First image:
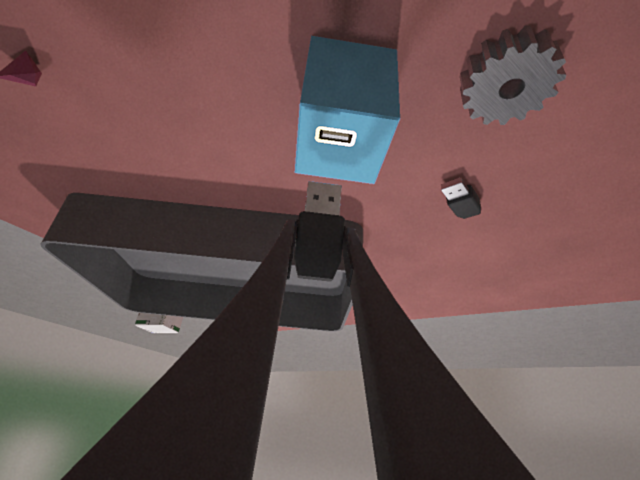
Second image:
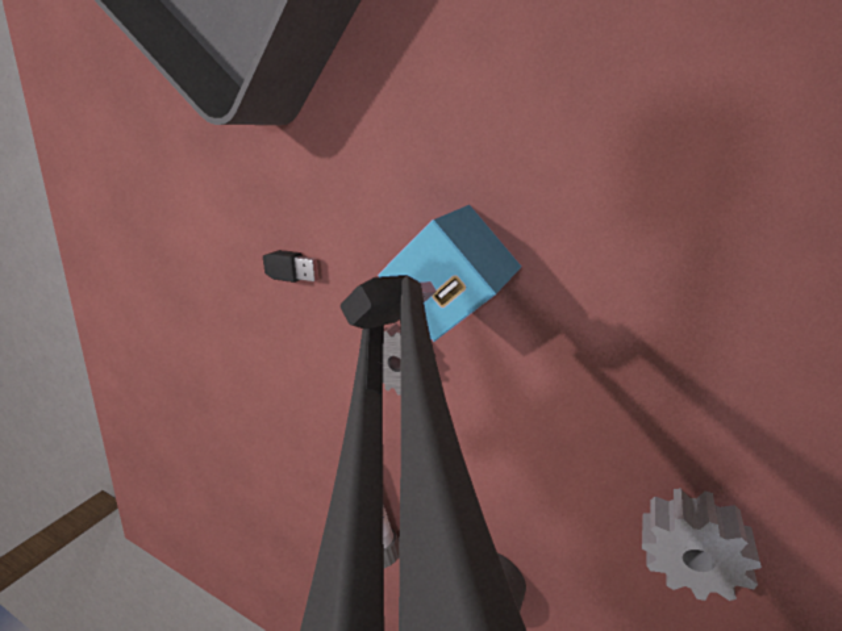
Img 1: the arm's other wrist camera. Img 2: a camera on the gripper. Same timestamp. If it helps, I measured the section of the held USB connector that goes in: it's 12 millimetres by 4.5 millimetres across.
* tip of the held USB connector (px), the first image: (324, 185)
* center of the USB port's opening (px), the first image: (335, 136)
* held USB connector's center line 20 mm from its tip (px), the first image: (319, 239)
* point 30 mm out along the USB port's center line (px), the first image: (330, 201)
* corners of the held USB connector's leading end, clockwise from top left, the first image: (308, 180), (342, 184), (340, 189), (307, 185)
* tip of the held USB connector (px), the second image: (423, 295)
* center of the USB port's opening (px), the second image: (448, 291)
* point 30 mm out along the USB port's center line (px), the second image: (415, 318)
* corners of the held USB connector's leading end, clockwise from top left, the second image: (409, 300), (431, 280), (437, 291), (415, 310)
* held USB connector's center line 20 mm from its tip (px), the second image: (385, 301)
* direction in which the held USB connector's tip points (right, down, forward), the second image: [0.60, -0.12, 0.79]
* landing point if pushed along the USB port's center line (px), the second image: (444, 279)
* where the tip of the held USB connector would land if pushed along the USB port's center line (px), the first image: (328, 144)

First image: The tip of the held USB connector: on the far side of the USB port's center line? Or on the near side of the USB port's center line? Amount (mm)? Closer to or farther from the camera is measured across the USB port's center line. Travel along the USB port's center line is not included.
far side, 4.3 mm

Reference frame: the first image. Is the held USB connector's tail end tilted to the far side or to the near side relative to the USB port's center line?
far side

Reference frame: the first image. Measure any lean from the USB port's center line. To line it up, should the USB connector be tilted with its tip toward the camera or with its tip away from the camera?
Tilt it 17° with its tip away from the camera.

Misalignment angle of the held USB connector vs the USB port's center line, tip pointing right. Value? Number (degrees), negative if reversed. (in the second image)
12

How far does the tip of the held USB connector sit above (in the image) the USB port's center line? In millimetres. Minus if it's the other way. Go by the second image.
4.6

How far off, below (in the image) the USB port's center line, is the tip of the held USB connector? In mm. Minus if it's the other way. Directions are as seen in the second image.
-4.6

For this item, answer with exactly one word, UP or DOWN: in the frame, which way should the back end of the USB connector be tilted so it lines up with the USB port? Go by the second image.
DOWN

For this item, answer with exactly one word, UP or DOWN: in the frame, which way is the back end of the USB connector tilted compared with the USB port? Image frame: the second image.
UP
